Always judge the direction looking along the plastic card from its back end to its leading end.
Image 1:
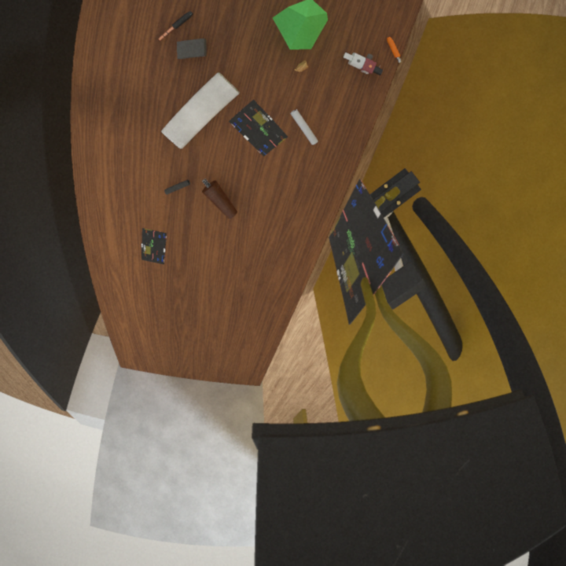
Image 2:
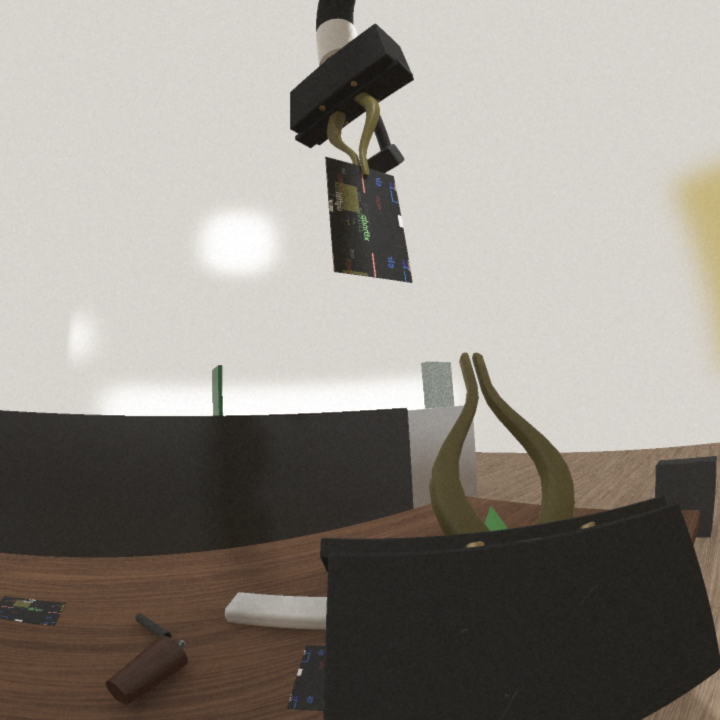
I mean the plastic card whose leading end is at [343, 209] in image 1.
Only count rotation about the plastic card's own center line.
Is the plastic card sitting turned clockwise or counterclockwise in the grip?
Clockwise

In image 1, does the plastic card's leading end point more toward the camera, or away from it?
Away
